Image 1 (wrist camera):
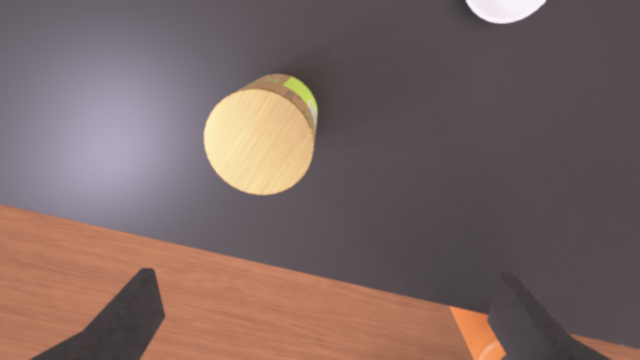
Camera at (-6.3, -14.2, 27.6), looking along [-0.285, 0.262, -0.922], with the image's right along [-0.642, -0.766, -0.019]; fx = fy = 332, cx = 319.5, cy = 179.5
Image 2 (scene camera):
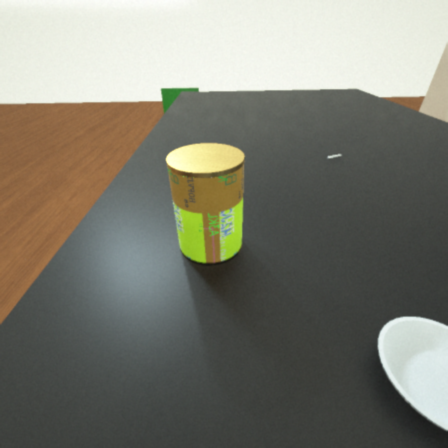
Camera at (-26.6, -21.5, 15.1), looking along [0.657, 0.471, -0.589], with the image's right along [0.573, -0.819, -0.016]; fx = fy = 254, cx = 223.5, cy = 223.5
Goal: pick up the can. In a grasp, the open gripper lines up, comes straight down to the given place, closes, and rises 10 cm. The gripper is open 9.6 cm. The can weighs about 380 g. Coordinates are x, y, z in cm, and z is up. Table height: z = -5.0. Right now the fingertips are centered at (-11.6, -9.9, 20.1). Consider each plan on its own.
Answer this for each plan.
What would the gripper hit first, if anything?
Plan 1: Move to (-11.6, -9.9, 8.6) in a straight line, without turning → Nothing
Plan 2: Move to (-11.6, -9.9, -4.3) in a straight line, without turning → The can
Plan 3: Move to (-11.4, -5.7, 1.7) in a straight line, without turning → The can
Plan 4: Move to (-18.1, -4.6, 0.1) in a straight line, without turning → Nothing
